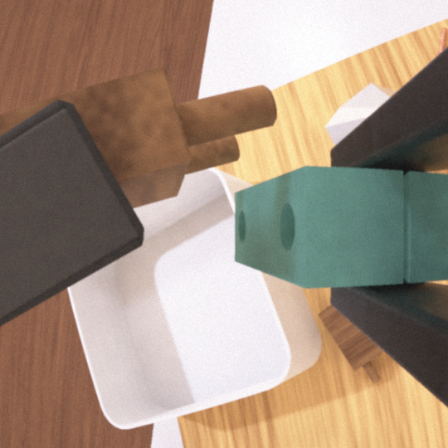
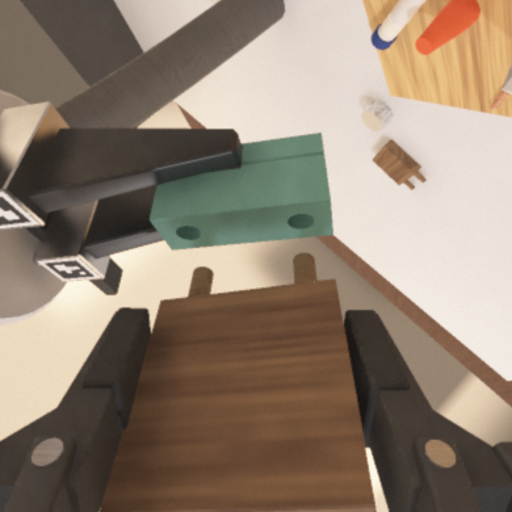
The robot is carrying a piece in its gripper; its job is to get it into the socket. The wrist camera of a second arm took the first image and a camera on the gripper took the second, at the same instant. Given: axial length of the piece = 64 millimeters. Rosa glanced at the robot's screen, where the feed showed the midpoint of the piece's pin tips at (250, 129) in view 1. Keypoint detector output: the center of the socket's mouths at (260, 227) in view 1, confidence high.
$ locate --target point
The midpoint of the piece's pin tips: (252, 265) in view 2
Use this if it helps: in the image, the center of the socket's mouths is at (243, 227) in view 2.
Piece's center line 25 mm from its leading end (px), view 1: (120, 163)
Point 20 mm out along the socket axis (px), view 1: (154, 227)
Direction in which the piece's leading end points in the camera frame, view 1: [0.96, -0.27, 0.11]
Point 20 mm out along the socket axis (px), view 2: (241, 294)
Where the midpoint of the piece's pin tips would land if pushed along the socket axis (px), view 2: (252, 259)
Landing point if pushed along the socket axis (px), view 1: (261, 129)
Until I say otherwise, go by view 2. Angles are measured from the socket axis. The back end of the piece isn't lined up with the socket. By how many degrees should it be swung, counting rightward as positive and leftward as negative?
+2°
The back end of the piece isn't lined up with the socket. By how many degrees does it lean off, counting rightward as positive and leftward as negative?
-2°
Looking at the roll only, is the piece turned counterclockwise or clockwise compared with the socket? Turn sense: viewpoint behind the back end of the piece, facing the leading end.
Counterclockwise
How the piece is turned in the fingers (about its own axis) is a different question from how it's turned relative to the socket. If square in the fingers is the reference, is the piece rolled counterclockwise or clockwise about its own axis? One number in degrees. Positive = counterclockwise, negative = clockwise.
14
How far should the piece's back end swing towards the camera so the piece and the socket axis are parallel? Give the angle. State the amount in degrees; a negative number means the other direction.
-16
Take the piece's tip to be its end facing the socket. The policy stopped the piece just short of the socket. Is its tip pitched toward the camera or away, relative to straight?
Its tip is pitched away from the camera.
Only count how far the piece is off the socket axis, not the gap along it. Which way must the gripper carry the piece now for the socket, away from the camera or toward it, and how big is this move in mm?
Toward the camera, 18 mm.
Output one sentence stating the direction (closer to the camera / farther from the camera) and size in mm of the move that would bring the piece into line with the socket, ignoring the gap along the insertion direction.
Move it 18 mm closer to the camera.
